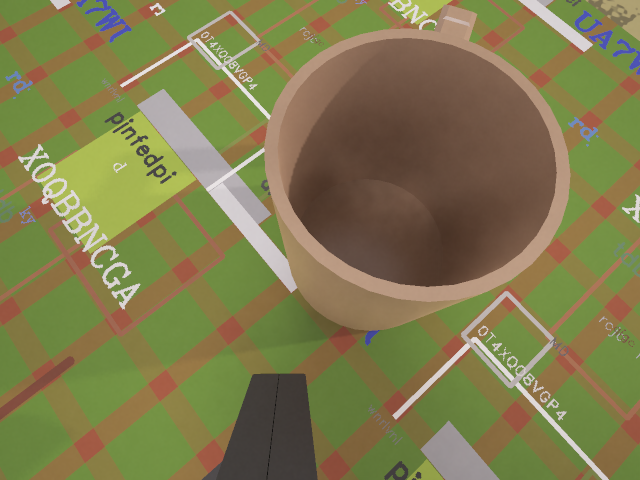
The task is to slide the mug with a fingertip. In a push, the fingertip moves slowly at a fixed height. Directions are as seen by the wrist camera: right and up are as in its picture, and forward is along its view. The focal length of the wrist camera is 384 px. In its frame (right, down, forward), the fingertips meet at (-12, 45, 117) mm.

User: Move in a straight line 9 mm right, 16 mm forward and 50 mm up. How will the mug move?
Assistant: It slides, and turns clockwise by about 15° (seen from above).

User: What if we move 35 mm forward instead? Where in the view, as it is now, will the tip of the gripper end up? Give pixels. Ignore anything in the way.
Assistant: (290, 353)

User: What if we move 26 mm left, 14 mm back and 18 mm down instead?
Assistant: (177, 475)

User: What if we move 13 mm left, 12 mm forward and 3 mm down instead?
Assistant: (246, 383)

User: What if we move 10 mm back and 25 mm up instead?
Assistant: (276, 313)

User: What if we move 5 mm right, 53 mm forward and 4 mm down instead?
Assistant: (304, 349)

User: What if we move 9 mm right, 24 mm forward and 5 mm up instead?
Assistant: (310, 350)

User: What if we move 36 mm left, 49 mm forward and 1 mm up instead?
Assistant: (209, 341)
